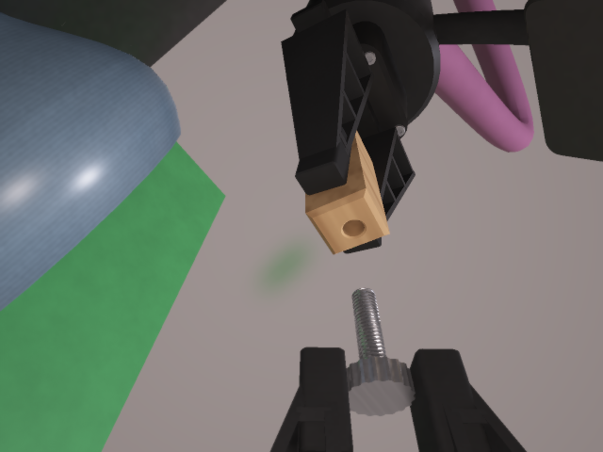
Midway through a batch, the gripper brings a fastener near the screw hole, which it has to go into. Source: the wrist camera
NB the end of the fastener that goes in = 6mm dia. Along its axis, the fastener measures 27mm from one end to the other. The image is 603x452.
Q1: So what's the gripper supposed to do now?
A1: It's lined up and straight, so guide it straight in.

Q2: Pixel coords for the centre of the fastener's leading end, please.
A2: [363, 295]

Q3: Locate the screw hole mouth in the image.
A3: [353, 229]

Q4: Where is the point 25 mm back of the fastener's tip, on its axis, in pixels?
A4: [377, 390]

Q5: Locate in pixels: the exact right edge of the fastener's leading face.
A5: [375, 293]

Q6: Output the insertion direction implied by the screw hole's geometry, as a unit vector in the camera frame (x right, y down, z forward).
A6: [0.00, -0.65, 0.76]

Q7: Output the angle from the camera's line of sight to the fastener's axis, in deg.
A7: 50°

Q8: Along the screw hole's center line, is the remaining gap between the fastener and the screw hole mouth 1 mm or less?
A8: no

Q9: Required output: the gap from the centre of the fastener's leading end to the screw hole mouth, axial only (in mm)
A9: 25.1 mm

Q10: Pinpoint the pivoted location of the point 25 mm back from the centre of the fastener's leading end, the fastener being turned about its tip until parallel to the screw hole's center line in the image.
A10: [377, 391]

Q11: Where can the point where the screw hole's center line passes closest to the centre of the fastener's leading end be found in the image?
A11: [363, 295]

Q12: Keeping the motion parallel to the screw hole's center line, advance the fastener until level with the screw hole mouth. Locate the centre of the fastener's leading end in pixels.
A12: [353, 229]

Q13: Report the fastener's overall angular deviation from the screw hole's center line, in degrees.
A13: 0°
